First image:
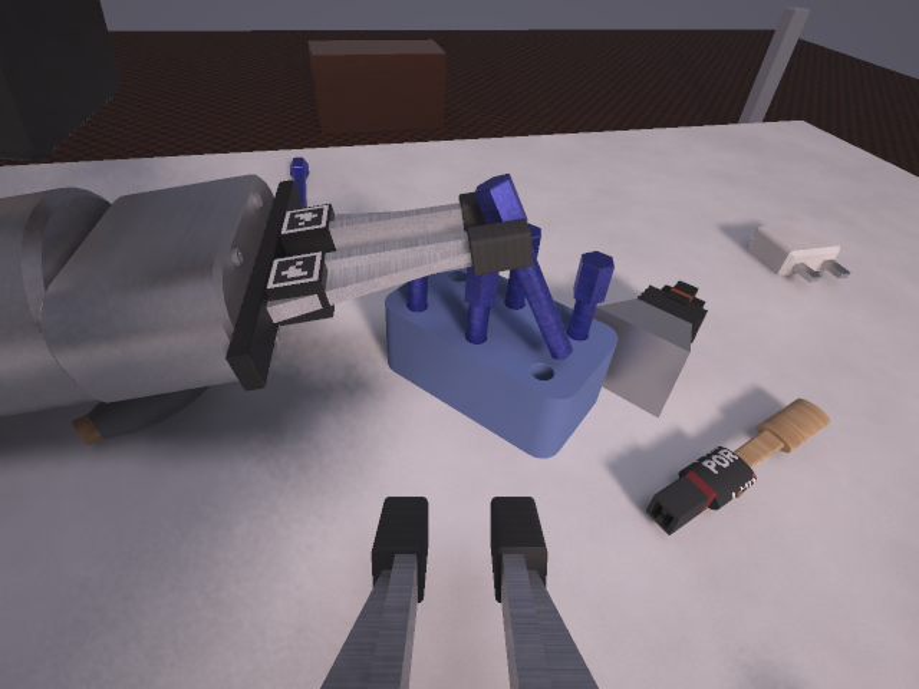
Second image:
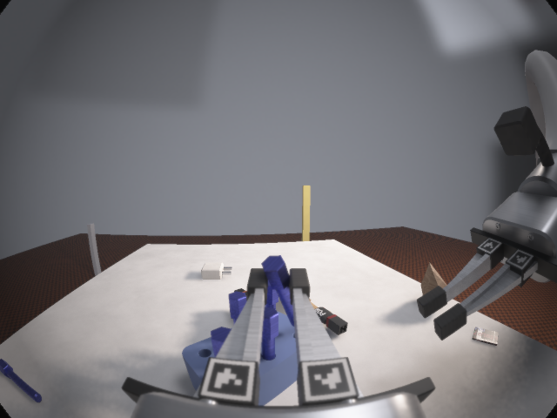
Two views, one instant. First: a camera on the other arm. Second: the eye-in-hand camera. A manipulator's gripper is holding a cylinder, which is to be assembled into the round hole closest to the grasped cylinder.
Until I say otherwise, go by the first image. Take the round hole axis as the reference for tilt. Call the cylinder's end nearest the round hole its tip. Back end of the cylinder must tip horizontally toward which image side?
Right

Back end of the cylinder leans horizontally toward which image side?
Left

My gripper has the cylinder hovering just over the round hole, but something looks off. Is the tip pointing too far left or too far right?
Too far right.

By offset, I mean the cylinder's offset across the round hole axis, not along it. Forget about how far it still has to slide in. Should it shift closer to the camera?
Yes

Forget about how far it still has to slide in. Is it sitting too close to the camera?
No

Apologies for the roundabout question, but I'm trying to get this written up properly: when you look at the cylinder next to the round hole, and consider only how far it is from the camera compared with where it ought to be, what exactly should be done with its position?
Move it closer to the camera

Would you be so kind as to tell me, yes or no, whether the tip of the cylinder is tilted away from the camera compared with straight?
No

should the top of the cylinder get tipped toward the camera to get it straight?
yes

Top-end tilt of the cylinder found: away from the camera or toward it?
The top end is tilted 3° away from the camera.

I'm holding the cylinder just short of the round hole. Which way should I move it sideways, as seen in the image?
Left.

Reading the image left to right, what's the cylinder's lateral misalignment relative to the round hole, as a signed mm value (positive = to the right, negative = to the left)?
+6.0 mm

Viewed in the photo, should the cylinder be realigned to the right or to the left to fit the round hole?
Left
